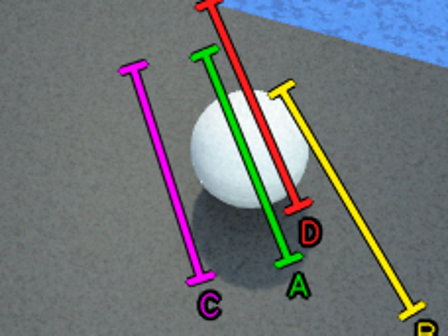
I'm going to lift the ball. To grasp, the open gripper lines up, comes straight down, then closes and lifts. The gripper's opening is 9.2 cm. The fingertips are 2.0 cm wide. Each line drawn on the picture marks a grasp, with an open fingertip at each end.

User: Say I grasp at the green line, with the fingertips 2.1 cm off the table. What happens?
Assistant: It's held firmly, and lifts cleanly.
